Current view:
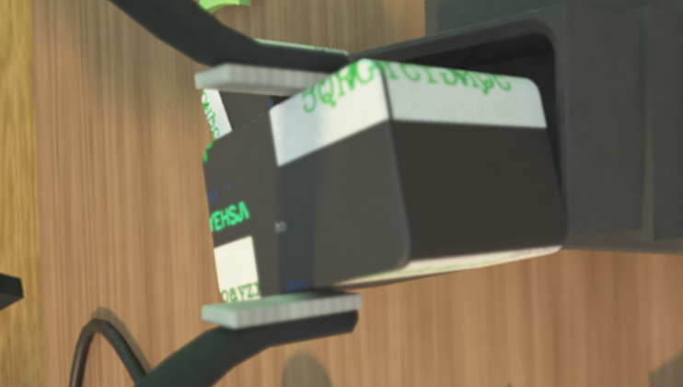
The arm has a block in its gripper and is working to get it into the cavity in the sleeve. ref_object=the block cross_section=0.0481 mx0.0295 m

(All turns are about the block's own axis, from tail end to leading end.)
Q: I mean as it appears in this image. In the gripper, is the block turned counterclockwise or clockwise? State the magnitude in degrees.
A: 12 deg counterclockwise
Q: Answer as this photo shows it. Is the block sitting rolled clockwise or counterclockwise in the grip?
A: Counterclockwise
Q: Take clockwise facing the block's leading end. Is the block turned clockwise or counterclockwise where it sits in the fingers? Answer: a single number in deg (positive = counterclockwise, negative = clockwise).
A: -12
